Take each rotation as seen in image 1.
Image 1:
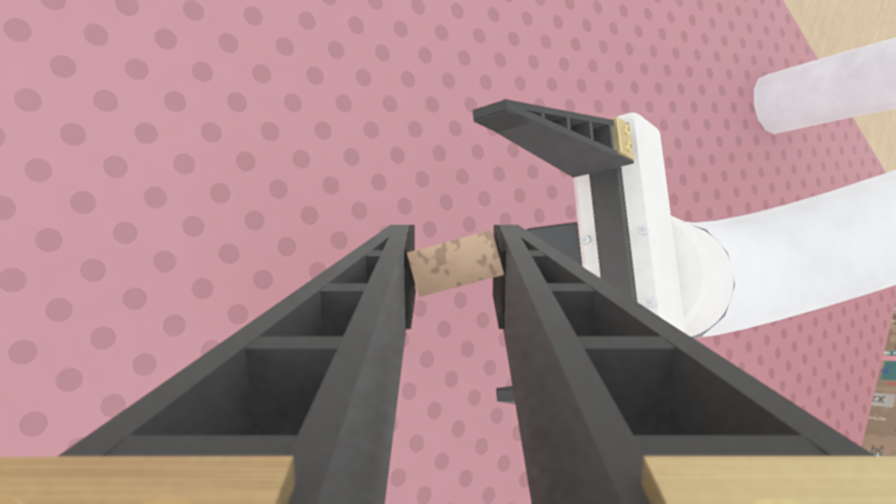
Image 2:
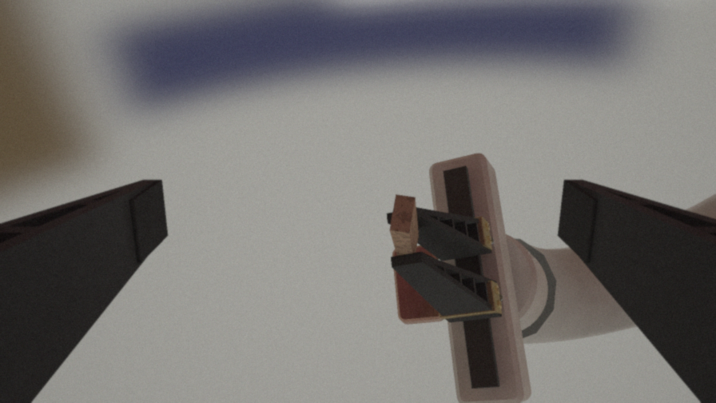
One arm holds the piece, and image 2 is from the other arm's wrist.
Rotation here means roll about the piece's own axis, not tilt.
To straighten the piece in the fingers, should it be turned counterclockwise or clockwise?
Clockwise
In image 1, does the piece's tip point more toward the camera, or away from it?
Away
